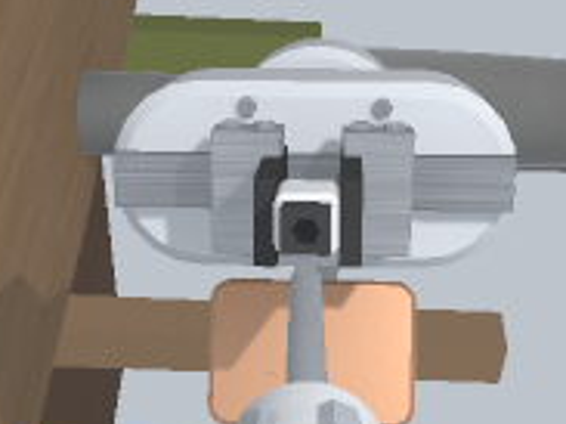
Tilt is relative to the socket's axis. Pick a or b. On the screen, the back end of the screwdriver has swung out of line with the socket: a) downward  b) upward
b

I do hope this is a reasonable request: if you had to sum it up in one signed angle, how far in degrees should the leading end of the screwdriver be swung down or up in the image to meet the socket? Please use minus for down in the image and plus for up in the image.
+2°

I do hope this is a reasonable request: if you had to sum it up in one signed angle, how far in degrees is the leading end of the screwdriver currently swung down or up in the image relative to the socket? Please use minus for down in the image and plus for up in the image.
-2°

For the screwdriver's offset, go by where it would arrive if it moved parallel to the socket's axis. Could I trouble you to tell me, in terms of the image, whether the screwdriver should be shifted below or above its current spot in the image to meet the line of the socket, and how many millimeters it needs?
Above, 1 mm

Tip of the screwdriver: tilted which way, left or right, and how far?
2° to the left

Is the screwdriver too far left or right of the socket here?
right

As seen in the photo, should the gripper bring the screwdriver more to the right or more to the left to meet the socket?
It should bring it more to the left.

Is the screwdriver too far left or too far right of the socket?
right
